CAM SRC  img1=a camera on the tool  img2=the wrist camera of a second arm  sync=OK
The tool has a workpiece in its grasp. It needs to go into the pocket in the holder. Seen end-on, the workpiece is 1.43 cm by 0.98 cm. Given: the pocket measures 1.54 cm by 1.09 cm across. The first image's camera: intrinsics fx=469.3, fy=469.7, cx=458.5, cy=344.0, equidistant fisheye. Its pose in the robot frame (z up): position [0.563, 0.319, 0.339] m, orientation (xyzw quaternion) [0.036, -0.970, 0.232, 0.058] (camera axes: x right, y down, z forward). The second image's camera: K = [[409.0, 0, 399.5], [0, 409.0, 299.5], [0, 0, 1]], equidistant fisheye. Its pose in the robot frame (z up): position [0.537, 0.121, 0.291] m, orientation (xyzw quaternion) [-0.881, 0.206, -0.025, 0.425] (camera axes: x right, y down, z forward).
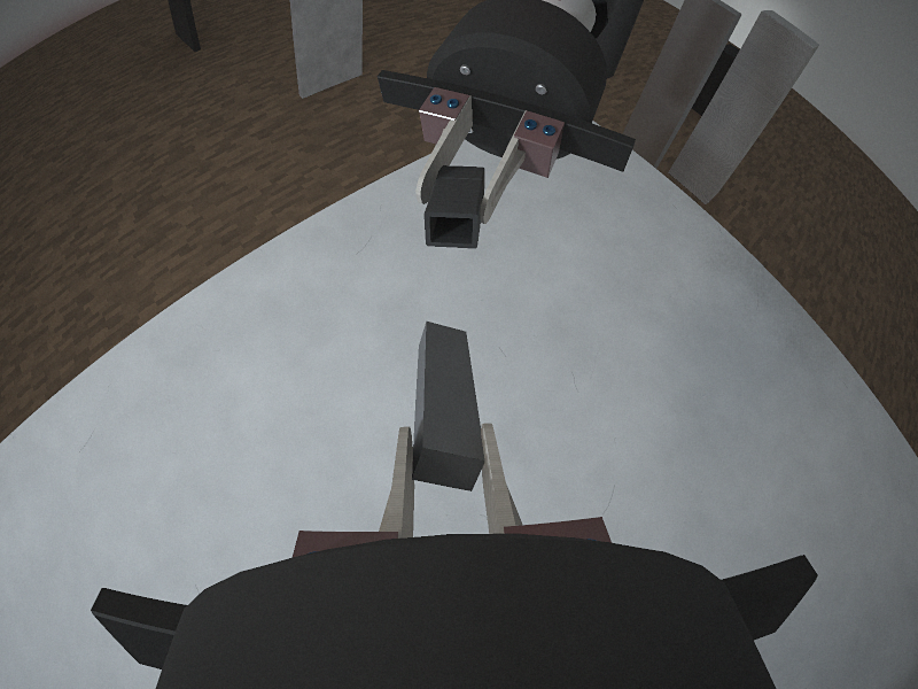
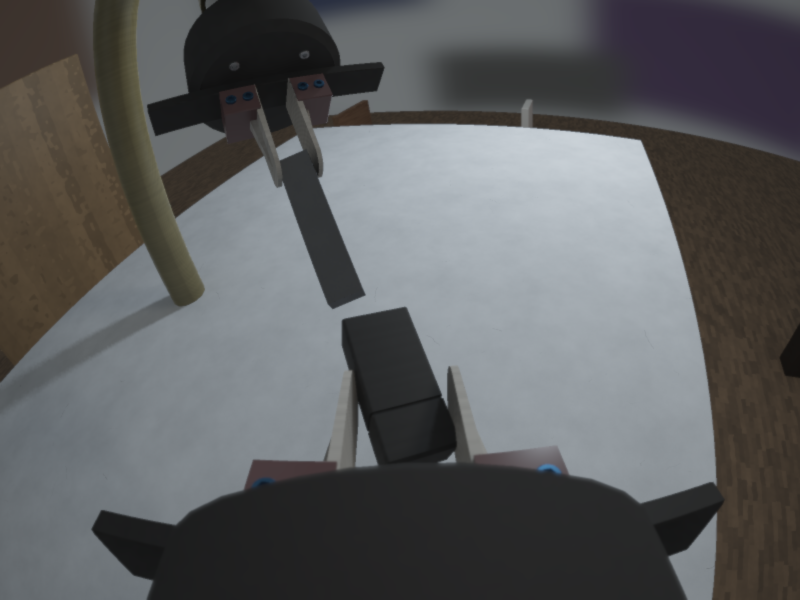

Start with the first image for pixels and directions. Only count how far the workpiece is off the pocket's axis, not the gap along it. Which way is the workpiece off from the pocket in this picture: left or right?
right
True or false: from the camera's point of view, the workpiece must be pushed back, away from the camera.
False
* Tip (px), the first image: [442, 338]
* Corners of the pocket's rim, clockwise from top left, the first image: [429, 216], [472, 218], [472, 244], [430, 242]
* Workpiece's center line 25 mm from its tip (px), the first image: [443, 374]
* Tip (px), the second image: [347, 299]
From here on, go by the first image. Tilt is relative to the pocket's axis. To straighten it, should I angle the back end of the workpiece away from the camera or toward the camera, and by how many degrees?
Away from the camera, 20.8 degrees
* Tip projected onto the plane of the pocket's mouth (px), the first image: [452, 285]
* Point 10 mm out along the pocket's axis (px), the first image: [447, 245]
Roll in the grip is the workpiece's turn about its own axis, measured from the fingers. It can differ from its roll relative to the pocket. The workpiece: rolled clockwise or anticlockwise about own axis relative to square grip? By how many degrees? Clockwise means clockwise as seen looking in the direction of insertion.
Clockwise, 18.6°
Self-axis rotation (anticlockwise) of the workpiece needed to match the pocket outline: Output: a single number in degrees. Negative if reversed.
17.1
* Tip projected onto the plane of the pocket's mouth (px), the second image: [368, 367]
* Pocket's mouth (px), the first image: [451, 230]
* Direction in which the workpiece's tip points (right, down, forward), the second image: [0.39, 0.90, -0.20]
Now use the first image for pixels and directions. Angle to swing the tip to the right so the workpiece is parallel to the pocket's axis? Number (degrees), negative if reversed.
5.1
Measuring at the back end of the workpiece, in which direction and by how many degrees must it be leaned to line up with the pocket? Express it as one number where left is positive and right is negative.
+5.1°
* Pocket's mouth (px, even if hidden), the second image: [373, 326]
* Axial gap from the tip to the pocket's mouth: 29.8 mm
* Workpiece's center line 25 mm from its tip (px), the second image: [325, 243]
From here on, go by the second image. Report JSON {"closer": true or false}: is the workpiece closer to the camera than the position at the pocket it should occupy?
{"closer": false}
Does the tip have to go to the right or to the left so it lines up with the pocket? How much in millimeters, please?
Right, 5.4 mm
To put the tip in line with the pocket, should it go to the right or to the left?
Right
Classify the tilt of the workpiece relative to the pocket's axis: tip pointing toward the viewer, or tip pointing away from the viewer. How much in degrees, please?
Away, 20.9°
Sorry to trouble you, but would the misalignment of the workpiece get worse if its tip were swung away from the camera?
Yes
